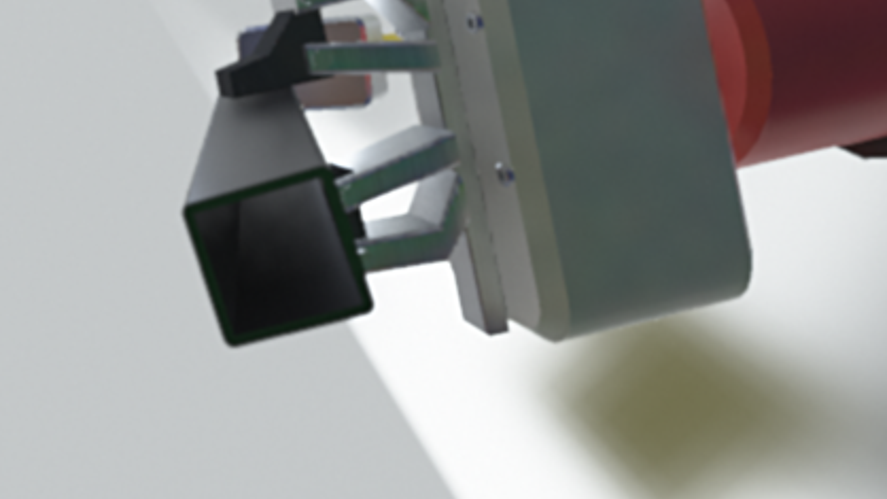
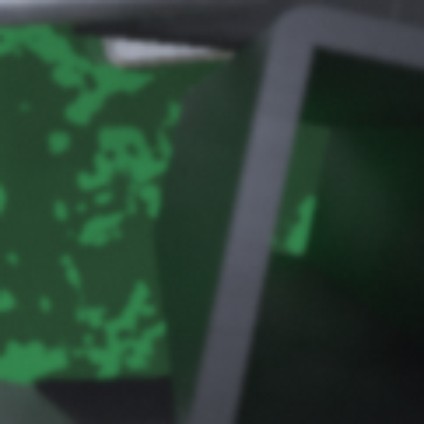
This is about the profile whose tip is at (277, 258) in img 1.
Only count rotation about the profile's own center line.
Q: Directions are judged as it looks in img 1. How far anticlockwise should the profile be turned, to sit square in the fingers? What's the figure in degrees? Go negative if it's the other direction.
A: -6.3

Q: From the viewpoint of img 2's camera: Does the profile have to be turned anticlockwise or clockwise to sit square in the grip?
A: anticlockwise

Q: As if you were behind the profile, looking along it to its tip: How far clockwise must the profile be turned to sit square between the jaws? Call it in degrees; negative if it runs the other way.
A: -6.3
